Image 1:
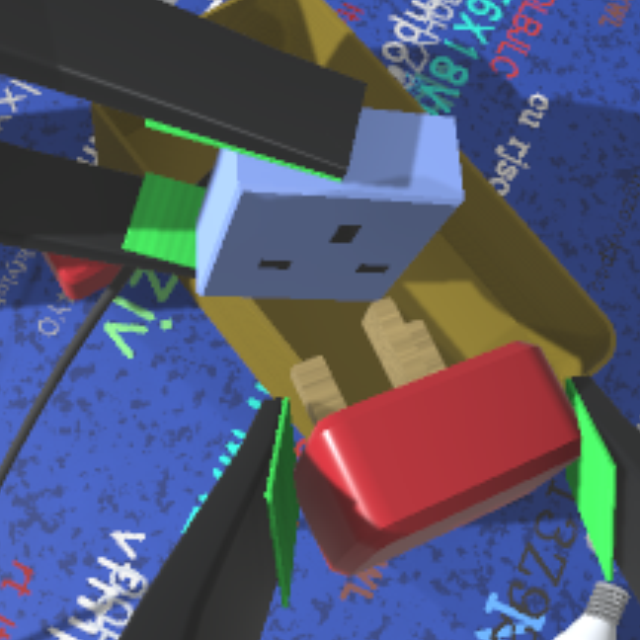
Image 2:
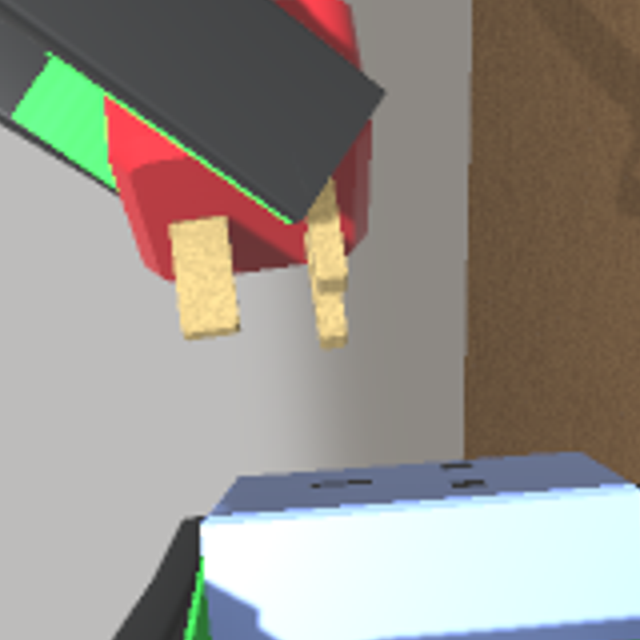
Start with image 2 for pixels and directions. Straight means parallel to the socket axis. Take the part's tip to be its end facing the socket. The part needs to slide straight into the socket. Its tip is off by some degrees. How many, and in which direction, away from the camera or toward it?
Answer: 20 degrees, toward the camera.
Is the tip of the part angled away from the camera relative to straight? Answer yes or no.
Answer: no
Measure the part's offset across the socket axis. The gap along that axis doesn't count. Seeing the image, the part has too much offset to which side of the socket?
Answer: The left
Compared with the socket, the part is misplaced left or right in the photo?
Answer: Left
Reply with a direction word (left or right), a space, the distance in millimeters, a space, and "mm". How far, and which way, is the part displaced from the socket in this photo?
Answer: left 16 mm
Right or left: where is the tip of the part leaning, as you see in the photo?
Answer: right
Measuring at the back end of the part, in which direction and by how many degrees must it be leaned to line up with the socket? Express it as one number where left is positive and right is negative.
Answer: -5°
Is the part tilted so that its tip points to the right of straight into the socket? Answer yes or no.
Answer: yes
